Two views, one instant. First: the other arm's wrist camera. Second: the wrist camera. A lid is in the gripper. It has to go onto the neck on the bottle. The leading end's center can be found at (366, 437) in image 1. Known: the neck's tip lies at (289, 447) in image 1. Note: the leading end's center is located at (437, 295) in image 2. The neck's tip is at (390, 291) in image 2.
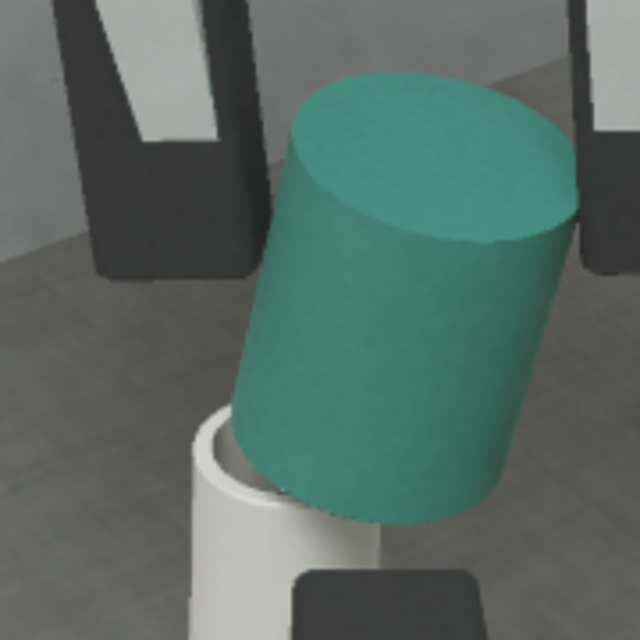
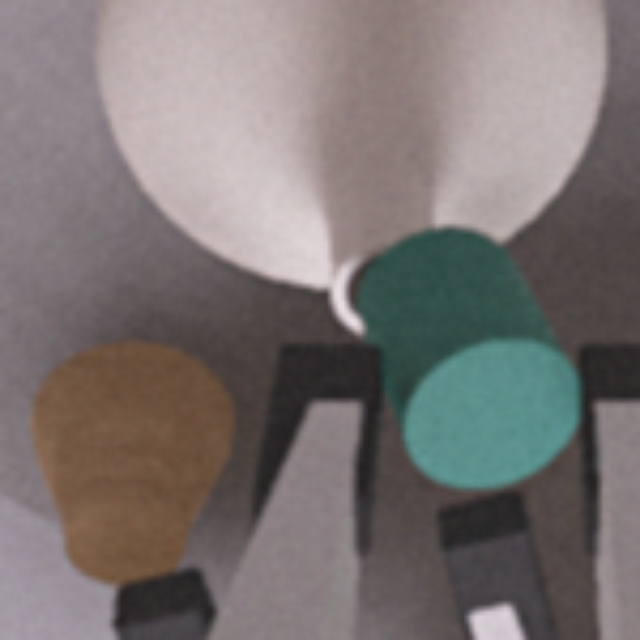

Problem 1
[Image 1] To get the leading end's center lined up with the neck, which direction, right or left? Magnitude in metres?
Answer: left, 0.0043 m
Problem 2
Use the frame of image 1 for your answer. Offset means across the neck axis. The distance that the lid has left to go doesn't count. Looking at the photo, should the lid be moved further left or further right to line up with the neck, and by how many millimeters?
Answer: Further left, 4.3 mm
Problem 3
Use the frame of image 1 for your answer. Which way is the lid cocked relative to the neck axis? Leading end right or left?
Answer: left
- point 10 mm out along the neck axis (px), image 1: (295, 301)
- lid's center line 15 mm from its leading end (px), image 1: (422, 218)
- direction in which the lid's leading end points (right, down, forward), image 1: [-0.14, 0.76, 0.64]
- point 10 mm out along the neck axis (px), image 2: (399, 352)
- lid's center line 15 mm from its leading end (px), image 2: (481, 387)
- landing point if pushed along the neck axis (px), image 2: (436, 287)
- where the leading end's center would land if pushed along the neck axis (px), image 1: (365, 455)
